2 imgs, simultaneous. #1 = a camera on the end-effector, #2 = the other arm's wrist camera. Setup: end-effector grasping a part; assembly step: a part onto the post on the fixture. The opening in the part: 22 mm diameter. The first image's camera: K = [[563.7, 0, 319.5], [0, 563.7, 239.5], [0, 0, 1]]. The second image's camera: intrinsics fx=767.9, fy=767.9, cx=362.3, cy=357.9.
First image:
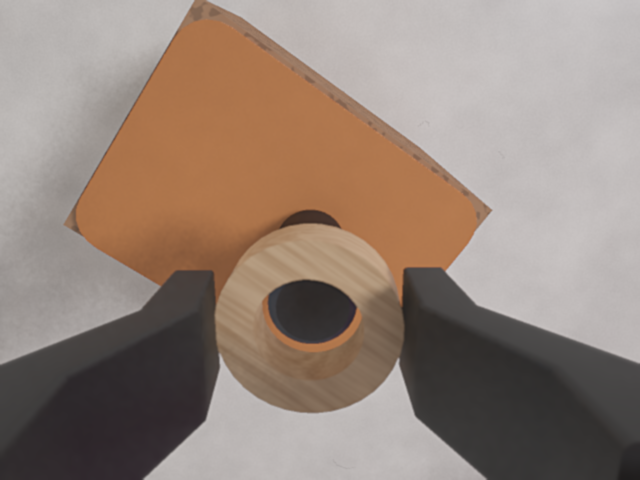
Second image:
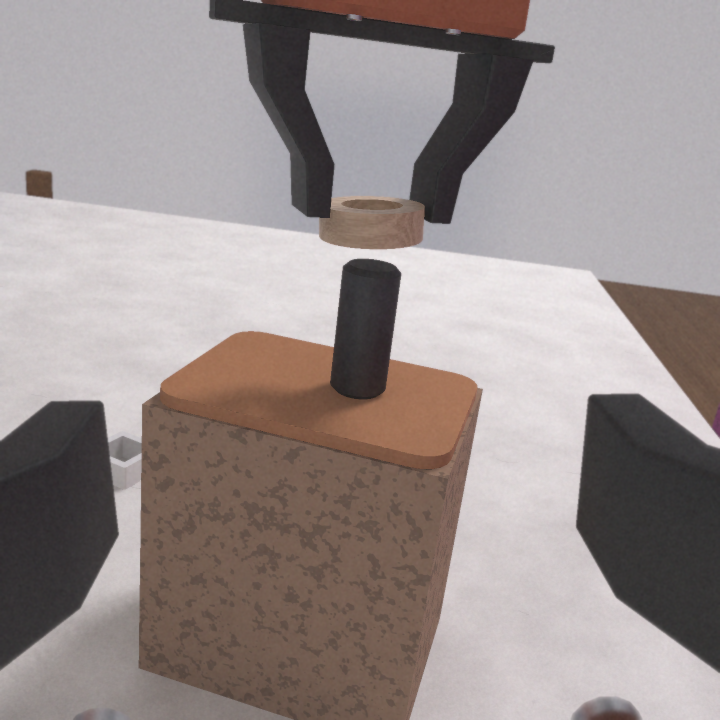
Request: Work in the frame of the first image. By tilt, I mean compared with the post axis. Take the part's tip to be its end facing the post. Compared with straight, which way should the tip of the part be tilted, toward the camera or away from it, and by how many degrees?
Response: Toward the camera, 2°

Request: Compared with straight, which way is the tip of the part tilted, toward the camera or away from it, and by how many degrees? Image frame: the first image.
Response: Away from the camera, 2°

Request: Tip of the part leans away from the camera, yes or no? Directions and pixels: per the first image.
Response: Yes

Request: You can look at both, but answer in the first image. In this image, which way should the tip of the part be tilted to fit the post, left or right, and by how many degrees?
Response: Left, 5 degrees

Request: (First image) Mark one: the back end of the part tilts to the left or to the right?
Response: left

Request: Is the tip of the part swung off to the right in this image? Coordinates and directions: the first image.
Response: Yes.

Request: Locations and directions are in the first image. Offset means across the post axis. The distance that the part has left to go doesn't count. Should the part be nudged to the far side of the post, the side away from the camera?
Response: Yes

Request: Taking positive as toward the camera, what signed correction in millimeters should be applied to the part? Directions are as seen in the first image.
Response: -4.6 mm

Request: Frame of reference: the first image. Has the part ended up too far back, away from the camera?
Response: No
